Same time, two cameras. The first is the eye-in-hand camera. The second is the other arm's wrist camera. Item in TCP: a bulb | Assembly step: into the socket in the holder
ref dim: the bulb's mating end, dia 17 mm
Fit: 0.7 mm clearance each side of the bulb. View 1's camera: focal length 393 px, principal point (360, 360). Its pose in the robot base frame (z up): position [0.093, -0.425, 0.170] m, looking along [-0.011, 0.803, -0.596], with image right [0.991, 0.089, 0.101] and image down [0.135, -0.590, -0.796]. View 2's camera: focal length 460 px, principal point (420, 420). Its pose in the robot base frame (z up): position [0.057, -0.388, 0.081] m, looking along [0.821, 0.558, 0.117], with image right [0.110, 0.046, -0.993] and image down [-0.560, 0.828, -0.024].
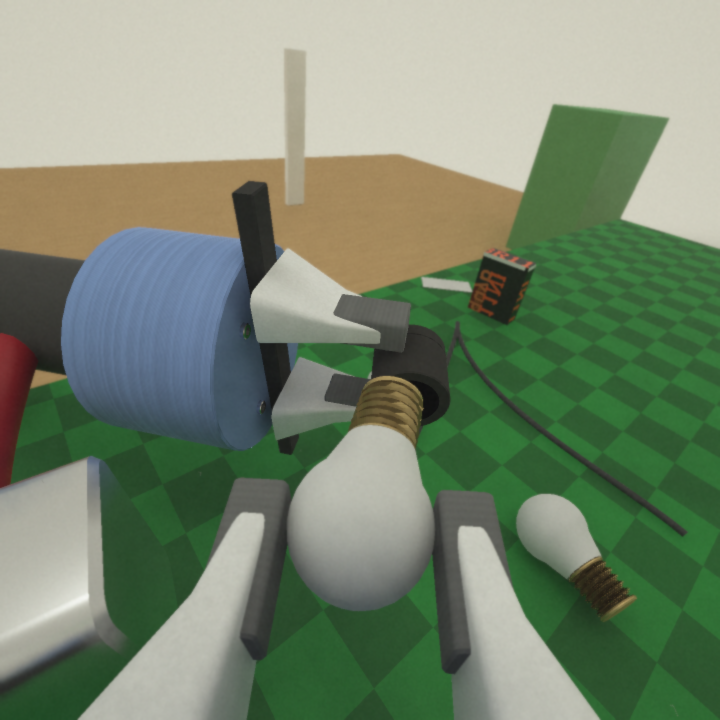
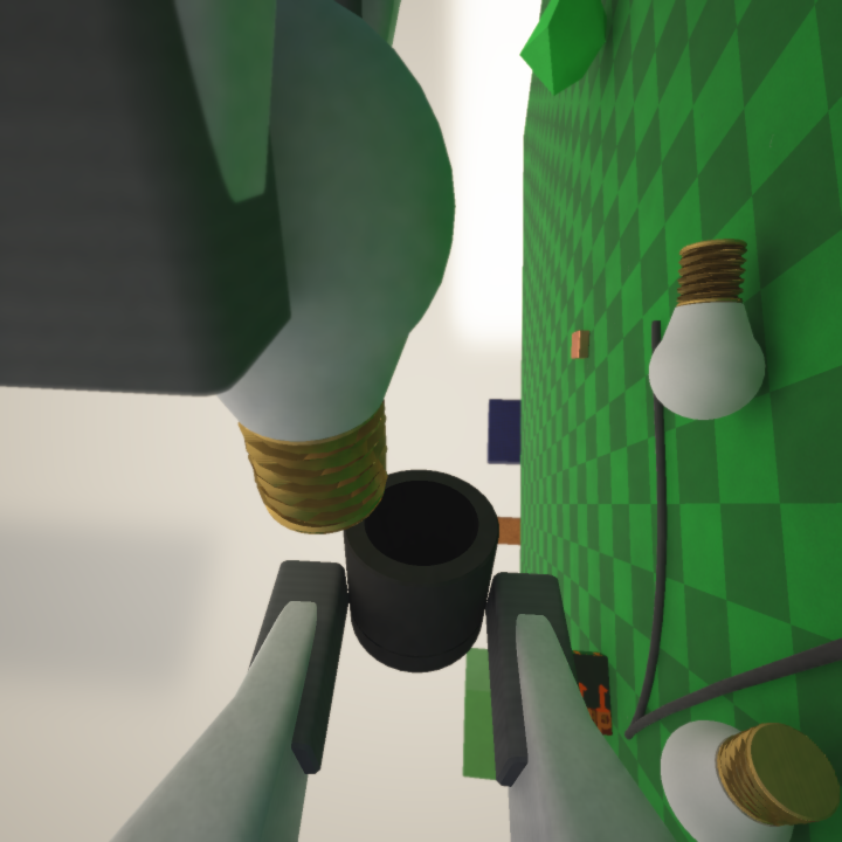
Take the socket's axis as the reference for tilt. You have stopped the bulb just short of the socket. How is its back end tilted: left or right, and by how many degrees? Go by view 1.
Left, 8.1°

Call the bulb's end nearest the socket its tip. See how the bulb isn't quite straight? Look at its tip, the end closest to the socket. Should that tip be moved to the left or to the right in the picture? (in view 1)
Left

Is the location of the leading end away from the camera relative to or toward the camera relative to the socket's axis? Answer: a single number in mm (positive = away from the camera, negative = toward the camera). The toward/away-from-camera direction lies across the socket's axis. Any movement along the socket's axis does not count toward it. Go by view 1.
-13.6

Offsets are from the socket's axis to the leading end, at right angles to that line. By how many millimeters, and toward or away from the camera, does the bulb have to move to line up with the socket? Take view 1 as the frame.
13.6 mm away from the camera.
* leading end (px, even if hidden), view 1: (392, 397)
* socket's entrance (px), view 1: (409, 401)
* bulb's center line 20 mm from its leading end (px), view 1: (376, 460)
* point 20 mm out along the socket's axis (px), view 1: (408, 456)
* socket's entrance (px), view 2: (421, 518)
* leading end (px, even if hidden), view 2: (325, 485)
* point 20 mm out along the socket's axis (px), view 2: (426, 415)
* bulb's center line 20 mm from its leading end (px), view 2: (306, 364)
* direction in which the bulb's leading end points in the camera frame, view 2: [-0.04, 0.73, 0.68]
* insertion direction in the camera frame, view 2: [-0.04, 0.82, 0.57]
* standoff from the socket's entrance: 11.6 mm
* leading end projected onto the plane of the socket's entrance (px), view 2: (332, 542)
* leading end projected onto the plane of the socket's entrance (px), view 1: (393, 368)
